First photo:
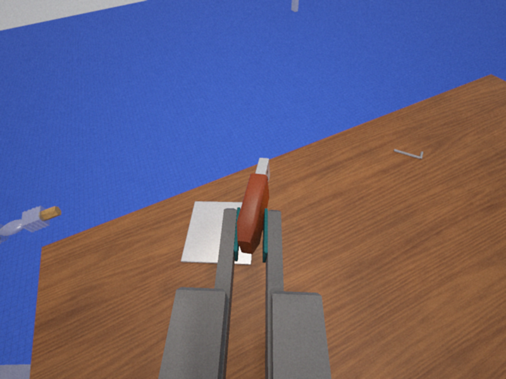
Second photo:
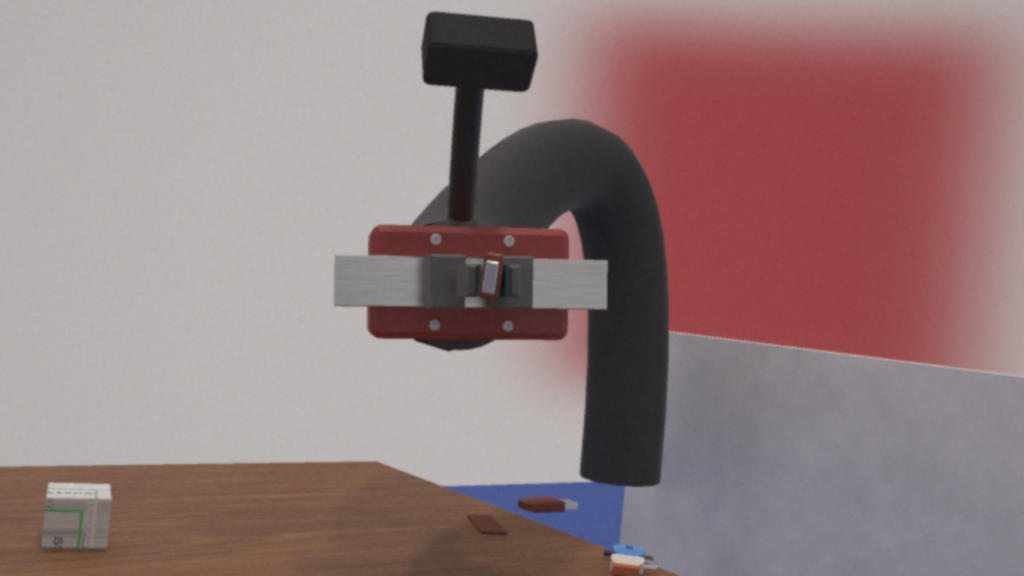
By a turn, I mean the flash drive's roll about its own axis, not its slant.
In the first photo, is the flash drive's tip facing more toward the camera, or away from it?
away

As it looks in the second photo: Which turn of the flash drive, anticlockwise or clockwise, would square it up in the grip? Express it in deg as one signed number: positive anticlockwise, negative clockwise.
+7

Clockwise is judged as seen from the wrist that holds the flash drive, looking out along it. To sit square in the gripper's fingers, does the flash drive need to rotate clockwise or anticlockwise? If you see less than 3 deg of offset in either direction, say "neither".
clockwise

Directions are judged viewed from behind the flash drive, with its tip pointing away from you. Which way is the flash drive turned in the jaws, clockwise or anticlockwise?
anticlockwise

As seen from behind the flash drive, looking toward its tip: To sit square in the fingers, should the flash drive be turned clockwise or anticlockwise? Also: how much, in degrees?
clockwise, 7 deg
